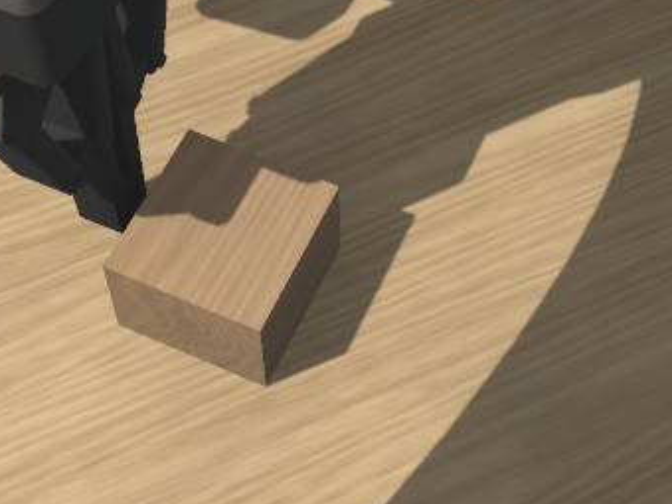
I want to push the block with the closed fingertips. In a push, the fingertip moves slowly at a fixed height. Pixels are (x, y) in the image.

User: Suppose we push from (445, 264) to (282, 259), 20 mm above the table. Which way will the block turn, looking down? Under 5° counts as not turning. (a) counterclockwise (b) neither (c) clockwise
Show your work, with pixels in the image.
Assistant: In the image, it goes mostly left.
The center of mass is at (227, 256).
The push's line passes through the center of mass.
Pushing left, through the center of mass, slides it with almost no turn.
Answer: b
